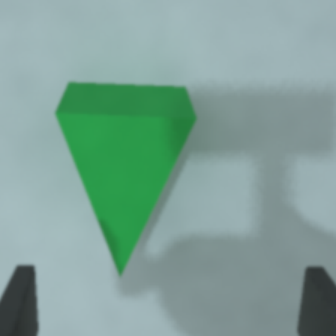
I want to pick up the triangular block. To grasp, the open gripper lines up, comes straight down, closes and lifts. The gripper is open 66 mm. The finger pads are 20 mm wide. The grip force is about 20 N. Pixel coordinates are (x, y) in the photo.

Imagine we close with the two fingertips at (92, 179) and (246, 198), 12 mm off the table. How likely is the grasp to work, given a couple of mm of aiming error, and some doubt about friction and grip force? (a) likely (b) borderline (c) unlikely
b
